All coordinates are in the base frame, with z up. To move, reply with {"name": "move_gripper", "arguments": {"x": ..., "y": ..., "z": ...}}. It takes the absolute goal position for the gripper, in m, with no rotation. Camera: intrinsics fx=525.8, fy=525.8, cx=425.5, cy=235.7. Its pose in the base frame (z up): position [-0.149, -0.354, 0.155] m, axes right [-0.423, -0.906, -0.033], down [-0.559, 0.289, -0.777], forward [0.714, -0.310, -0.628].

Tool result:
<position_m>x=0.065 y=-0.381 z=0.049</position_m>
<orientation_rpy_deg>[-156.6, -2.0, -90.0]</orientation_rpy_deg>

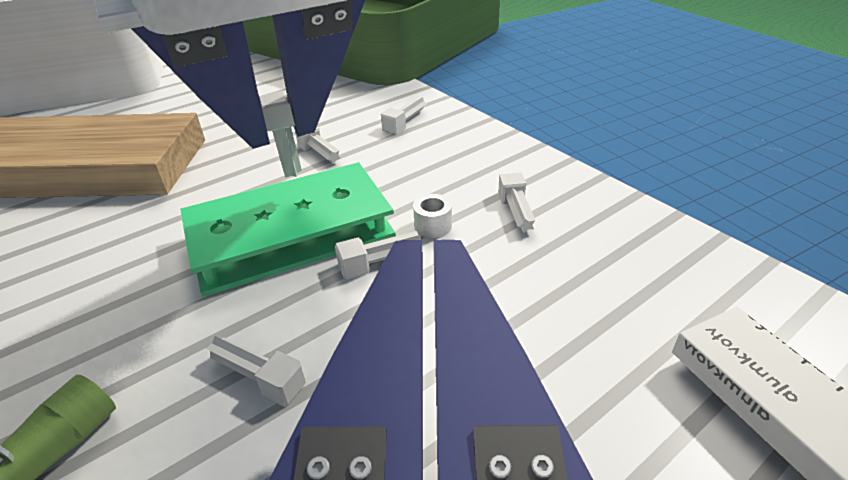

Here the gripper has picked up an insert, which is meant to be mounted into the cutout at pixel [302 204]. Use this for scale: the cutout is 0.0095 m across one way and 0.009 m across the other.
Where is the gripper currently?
x=0.065 y=-0.381 z=0.049
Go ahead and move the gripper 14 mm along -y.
{"name": "move_gripper", "arguments": {"x": 0.065, "y": -0.395, "z": 0.049}}
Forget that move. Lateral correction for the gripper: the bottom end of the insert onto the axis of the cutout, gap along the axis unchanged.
{"name": "move_gripper", "arguments": {"x": 0.058, "y": -0.382, "z": 0.049}}
